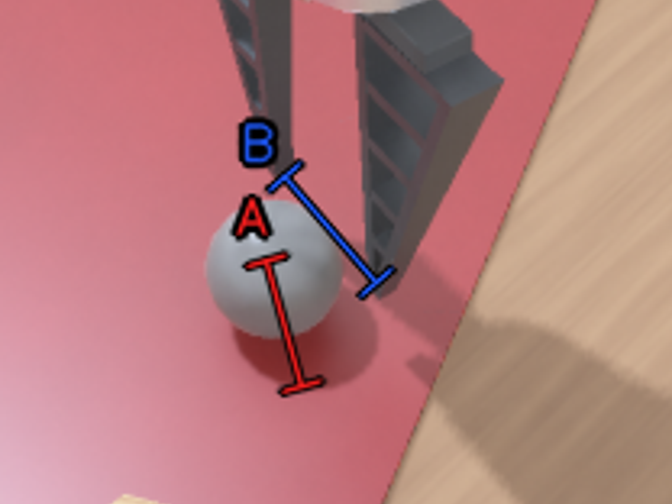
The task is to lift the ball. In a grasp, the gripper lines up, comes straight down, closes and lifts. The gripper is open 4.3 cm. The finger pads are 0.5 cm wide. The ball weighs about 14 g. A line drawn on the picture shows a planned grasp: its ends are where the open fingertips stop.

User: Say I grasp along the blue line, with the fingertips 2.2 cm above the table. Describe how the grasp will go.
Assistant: A finger catches its edge, and pushes it aside.
